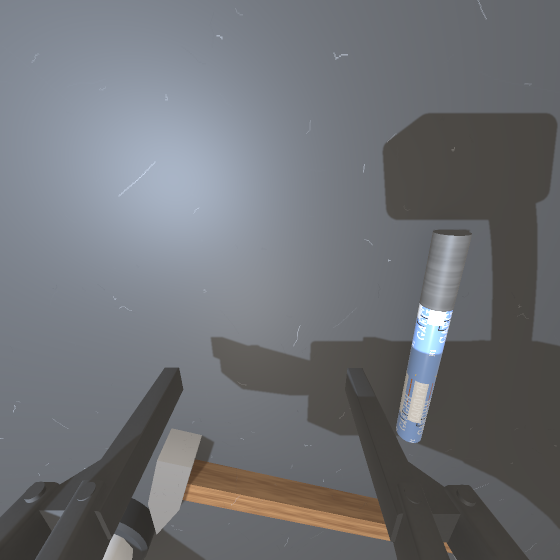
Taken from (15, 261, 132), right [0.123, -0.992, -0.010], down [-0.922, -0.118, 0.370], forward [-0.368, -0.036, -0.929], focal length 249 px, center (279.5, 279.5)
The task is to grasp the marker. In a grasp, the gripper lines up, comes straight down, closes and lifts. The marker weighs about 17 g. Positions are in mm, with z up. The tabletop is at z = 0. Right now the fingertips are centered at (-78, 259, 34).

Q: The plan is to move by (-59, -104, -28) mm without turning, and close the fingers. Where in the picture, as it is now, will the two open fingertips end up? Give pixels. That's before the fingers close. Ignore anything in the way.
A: (345, 429) and (463, 430)

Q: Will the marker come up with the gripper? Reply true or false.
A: true
